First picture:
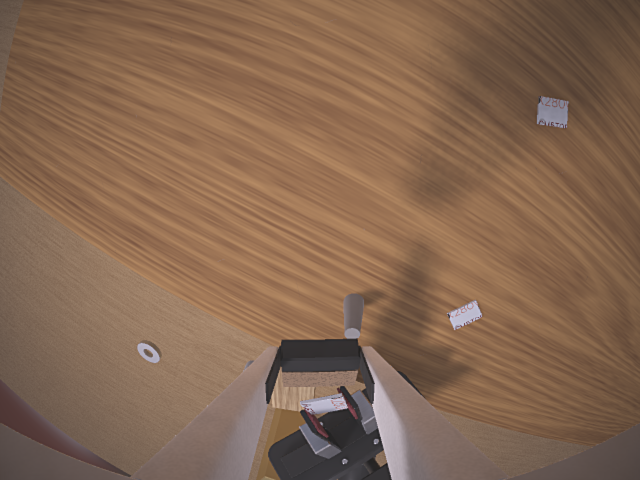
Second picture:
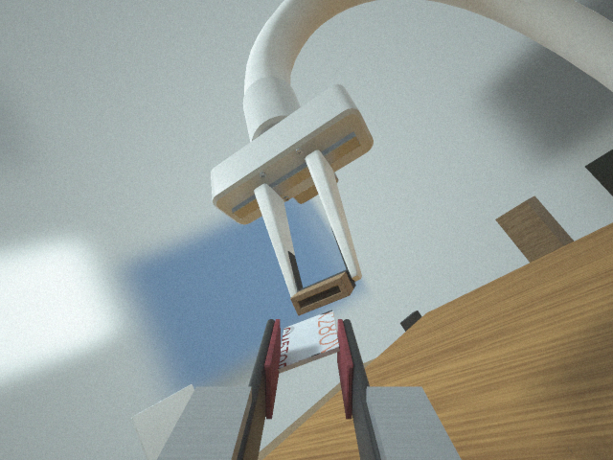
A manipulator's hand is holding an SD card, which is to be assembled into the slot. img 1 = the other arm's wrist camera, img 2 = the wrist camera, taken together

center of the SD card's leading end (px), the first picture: (320, 398)
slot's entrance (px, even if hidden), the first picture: (318, 377)
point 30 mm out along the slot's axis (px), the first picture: (316, 403)
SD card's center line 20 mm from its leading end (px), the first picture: (326, 406)
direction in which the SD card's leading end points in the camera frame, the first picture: [-0.18, -0.66, -0.73]
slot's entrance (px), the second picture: (318, 297)
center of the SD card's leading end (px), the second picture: (309, 320)
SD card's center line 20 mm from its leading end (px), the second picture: (309, 343)
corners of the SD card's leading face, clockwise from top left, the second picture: (284, 327), (332, 309), (334, 313), (285, 331)
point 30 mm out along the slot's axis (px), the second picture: (301, 315)
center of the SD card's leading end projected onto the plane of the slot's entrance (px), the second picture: (325, 301)
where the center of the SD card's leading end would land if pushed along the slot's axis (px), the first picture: (323, 370)

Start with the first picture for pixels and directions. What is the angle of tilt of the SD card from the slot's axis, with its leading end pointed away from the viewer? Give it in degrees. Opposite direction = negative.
-13.3

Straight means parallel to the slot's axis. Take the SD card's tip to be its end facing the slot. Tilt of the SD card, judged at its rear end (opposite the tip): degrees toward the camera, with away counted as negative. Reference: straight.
-13.3°

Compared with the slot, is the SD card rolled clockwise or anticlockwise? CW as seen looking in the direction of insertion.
clockwise

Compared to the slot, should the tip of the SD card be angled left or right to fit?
Right.

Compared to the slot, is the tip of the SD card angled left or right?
Left.

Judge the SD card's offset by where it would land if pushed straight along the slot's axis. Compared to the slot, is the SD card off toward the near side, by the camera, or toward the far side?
Toward the far side, 3.7 mm.

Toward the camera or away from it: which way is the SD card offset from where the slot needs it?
Away

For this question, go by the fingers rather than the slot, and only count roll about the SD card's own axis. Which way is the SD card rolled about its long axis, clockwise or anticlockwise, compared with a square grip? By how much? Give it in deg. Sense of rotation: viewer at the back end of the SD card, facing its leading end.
22.1° anticlockwise

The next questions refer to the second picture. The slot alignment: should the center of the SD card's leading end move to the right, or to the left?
left

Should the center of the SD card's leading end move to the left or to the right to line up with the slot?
left

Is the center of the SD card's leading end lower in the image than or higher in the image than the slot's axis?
lower

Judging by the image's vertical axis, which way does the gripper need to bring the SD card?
Up
